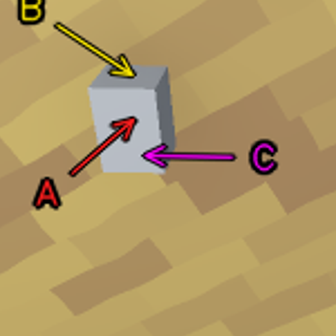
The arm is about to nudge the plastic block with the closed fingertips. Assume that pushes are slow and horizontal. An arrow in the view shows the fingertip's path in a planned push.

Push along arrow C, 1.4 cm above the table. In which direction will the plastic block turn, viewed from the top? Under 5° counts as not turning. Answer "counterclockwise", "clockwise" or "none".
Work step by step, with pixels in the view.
The push goes from [232, 157] to [146, 155].
In the view, it goes mostly left.
The center of mass is at [135, 118].
The push's line passes below the center of mass.
Pushing left, below the center of mass, turns it clockwise.
Answer: clockwise
